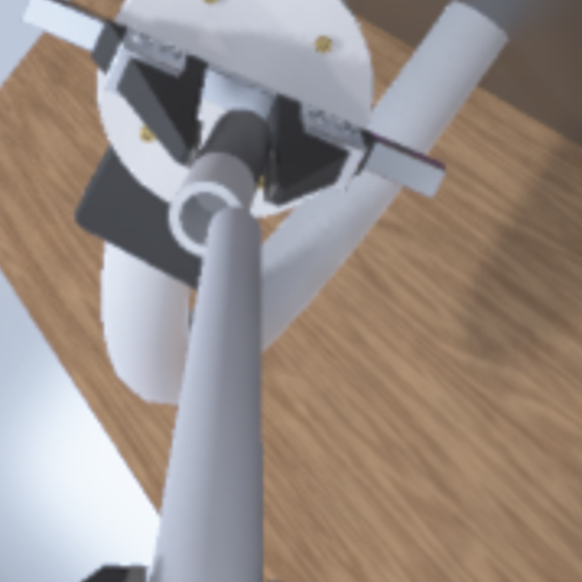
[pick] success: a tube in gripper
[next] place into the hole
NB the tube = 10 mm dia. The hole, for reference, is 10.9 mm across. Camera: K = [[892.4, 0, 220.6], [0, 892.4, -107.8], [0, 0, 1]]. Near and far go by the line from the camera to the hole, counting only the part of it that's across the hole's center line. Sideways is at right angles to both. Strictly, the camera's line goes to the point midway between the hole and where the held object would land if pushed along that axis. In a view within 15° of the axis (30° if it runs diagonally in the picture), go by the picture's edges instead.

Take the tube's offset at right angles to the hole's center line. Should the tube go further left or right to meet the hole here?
left

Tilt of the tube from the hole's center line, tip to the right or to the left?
left

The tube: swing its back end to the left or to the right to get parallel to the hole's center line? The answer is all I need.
left

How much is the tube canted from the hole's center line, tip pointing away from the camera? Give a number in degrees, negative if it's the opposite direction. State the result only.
8

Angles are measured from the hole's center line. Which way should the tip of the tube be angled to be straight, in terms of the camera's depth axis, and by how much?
Toward the camera, 8°

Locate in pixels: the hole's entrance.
[206, 219]

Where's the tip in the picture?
[234, 233]

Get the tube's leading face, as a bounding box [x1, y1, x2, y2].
[208, 206, 261, 260]

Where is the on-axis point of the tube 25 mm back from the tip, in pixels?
[230, 287]

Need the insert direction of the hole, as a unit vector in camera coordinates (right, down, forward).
[0.17, -0.07, 0.98]

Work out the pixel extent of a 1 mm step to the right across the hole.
5.2

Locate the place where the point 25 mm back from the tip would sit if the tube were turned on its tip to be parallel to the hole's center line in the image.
[211, 302]

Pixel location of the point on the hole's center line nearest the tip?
[202, 228]

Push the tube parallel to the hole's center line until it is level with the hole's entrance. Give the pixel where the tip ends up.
[238, 224]
